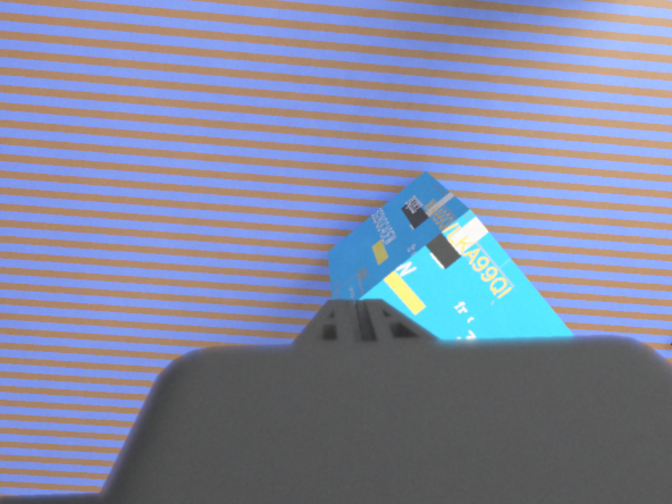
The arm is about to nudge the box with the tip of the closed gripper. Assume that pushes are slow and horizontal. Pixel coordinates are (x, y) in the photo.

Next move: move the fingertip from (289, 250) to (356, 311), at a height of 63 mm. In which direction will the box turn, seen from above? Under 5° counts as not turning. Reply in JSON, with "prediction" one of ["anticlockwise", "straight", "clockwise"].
{"prediction": "anticlockwise"}
